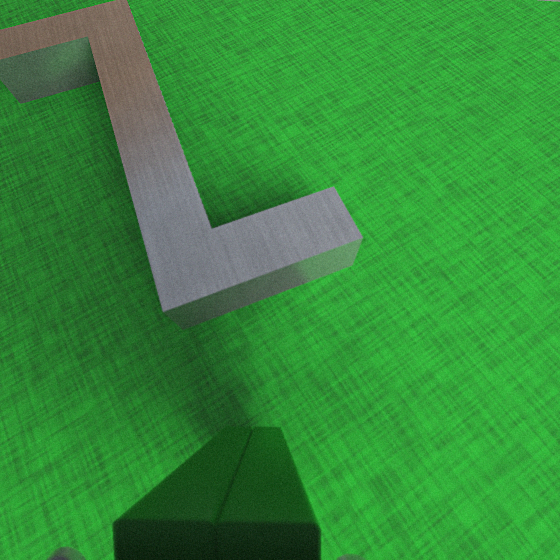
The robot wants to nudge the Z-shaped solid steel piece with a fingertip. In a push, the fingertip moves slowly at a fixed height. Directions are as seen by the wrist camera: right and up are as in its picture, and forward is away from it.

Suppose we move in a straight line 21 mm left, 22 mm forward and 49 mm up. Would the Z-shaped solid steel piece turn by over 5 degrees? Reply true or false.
false

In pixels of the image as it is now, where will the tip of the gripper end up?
(193, 268)

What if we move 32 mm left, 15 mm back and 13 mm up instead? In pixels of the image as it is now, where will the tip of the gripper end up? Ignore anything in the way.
(105, 423)

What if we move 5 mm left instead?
(233, 450)
